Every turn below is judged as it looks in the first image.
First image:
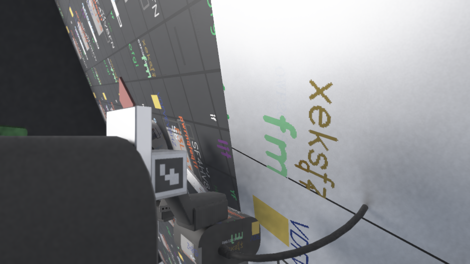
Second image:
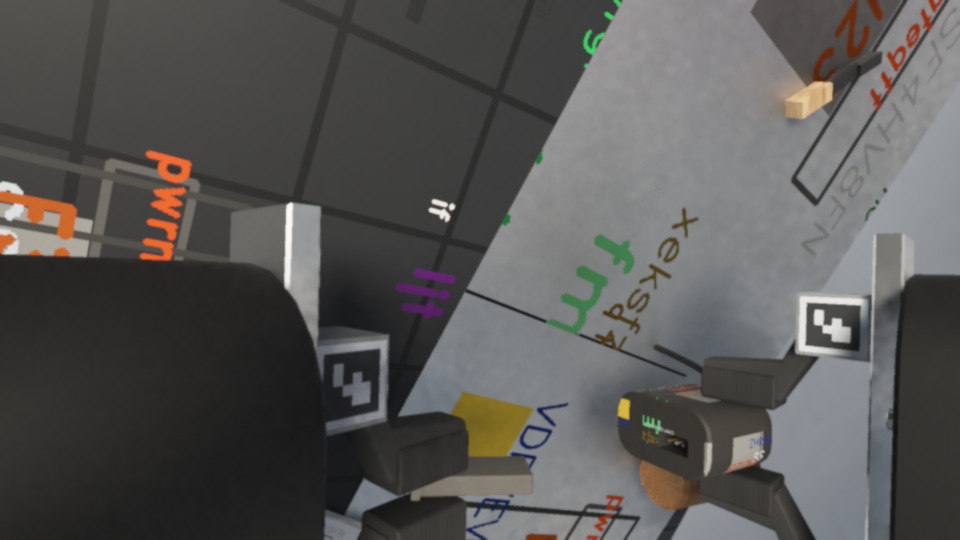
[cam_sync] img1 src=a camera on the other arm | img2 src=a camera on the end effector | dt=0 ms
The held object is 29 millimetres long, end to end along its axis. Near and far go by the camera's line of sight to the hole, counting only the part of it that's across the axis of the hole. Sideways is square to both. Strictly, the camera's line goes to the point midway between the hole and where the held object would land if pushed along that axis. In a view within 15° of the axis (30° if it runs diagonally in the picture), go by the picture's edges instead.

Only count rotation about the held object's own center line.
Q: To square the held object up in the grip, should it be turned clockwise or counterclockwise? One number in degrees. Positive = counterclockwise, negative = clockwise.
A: -5
